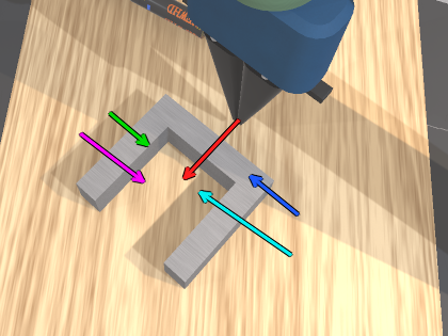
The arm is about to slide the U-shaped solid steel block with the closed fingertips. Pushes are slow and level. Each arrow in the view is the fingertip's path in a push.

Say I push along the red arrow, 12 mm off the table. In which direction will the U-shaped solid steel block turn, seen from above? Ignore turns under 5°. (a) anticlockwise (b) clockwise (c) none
c
